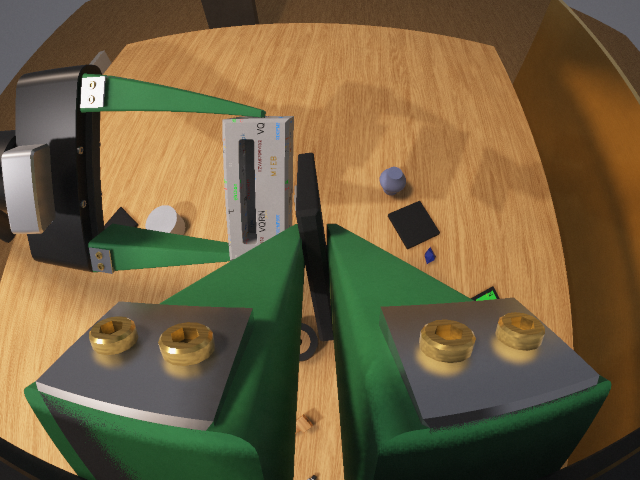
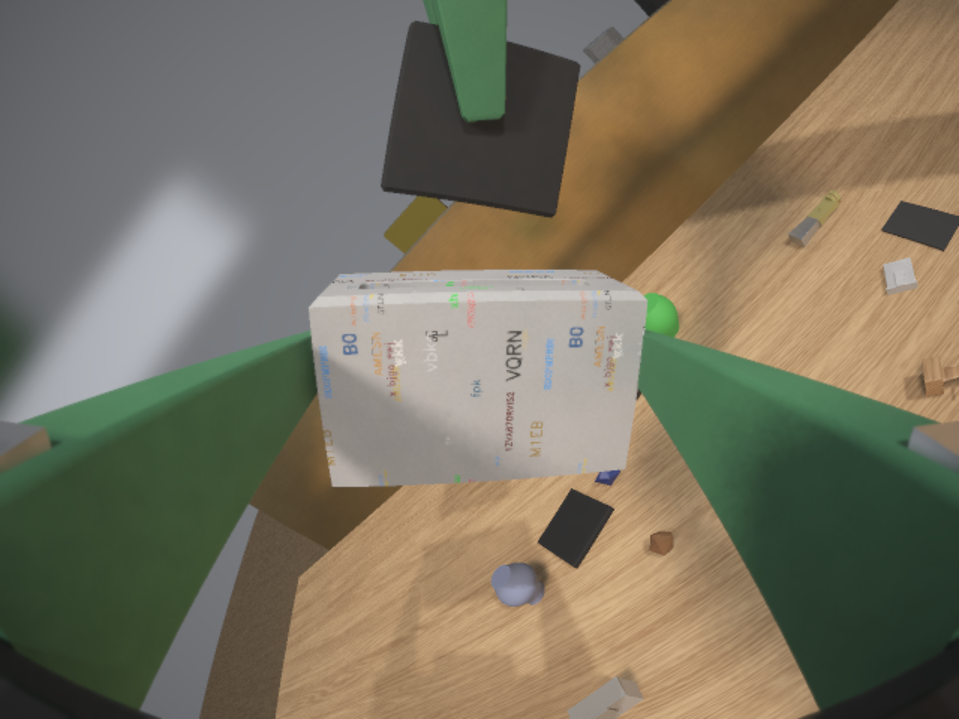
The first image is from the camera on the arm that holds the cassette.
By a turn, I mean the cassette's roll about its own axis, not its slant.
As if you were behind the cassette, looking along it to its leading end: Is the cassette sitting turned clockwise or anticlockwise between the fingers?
Anticlockwise

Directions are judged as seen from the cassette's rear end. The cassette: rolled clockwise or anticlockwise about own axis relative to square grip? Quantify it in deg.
7 deg anticlockwise

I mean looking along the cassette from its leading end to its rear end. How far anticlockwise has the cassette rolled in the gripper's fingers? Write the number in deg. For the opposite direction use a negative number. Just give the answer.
-7
